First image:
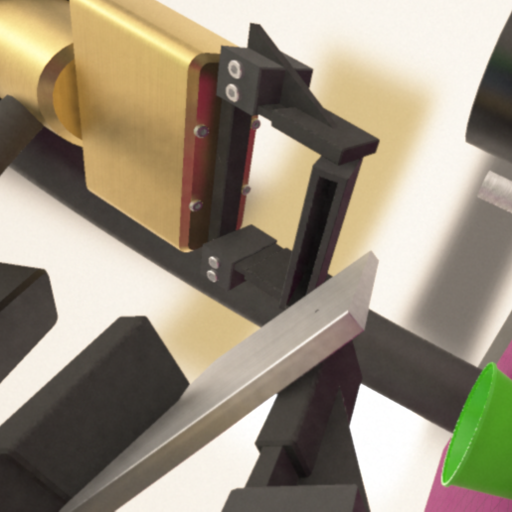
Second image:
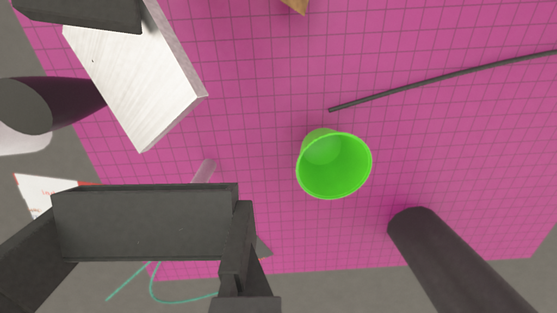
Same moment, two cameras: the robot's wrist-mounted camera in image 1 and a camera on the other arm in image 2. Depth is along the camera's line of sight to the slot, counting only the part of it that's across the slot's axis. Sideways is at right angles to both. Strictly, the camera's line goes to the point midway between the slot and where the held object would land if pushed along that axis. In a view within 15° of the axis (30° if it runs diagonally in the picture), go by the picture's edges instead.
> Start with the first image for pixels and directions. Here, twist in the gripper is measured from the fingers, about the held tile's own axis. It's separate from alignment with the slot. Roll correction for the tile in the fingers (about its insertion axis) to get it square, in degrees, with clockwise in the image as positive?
33°
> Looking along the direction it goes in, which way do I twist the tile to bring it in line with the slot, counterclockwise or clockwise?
Twist it 34° counterclockwise.
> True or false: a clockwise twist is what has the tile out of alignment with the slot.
True
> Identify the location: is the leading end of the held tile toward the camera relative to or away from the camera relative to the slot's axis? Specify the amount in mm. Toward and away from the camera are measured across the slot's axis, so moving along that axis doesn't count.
Away, 5.0 mm
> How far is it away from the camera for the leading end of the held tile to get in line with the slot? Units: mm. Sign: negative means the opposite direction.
-5.0
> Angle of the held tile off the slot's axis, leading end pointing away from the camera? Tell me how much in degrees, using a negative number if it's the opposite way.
26
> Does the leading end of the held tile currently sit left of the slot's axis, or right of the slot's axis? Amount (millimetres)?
Right, 6.3 mm
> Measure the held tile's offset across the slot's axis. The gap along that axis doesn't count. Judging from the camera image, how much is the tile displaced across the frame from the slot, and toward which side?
6.3 mm toward the right
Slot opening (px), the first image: (309, 250)
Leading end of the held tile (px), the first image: (299, 308)
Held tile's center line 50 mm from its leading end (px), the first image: (232, 394)
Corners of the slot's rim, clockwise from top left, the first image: (319, 176), (337, 183), (301, 310), (286, 306)
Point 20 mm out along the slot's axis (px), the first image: (288, 286)
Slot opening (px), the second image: (150, 187)
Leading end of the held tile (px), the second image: (166, 130)
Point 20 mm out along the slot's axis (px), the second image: (143, 136)
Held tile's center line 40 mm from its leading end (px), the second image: (108, 34)
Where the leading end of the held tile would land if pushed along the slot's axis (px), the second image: (172, 183)
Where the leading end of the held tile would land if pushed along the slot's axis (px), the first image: (320, 267)
